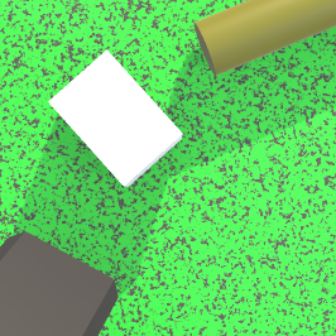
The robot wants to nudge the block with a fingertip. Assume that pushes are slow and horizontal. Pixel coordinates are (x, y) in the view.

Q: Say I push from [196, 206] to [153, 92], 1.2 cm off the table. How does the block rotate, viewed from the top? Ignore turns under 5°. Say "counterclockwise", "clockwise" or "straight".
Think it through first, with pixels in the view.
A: In the view, it goes mostly up.
The center of mass is at [117, 121].
The push's line passes right of the center of mass.
Pushing up, right of the center of mass, turns it counterclockwise.
Answer: counterclockwise
